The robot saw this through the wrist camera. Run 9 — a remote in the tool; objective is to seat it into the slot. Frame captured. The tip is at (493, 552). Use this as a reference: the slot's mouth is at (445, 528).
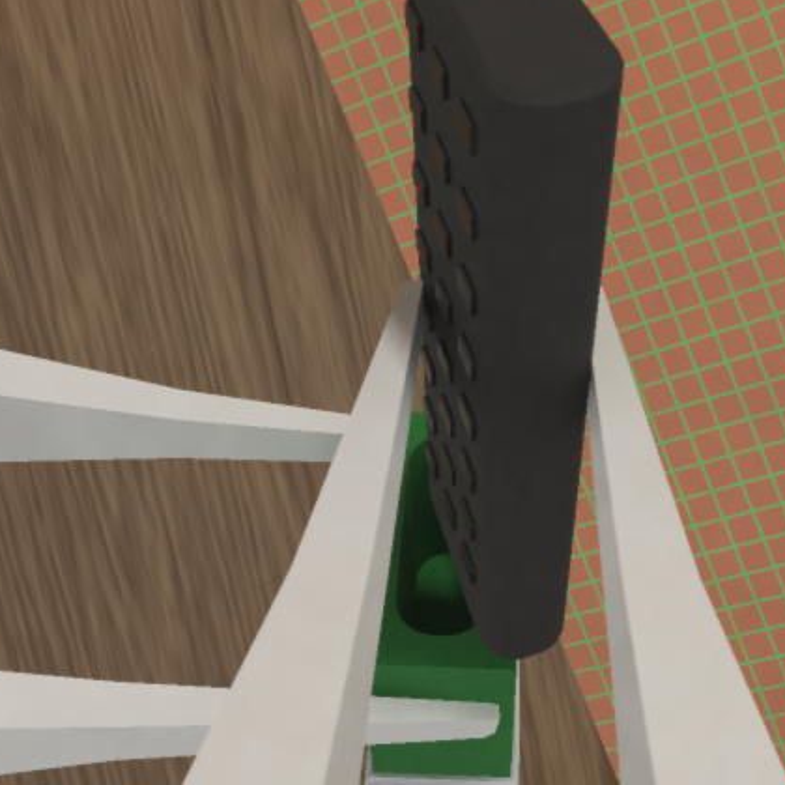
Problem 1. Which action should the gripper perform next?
Twist the remote 20.8° clockwise, as seen from its rear end. Shift the remote 8.0 mm left and 8.6 mm away from the camera. Then push it straight in.
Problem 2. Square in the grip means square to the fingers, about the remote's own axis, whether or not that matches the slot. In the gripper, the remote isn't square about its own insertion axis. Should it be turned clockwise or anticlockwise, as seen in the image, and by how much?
clockwise, 20.8°
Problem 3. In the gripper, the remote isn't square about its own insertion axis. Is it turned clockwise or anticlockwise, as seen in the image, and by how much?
anticlockwise, 20.8°
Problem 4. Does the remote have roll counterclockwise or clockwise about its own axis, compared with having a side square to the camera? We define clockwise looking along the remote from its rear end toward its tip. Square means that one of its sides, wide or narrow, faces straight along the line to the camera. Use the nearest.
Counterclockwise
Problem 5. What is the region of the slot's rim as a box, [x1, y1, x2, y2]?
[396, 435, 490, 635]
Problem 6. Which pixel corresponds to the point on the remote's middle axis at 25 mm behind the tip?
(495, 466)
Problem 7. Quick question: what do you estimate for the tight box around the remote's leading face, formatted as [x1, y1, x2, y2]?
[436, 463, 556, 655]
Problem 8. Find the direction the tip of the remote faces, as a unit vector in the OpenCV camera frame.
[0.00, 0.76, 0.65]
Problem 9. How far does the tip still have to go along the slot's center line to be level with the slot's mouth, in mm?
7.4 mm
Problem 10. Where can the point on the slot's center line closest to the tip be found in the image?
(444, 505)
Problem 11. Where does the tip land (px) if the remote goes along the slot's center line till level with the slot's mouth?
(493, 575)
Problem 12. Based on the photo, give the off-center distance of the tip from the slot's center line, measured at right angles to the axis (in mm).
11.7 mm
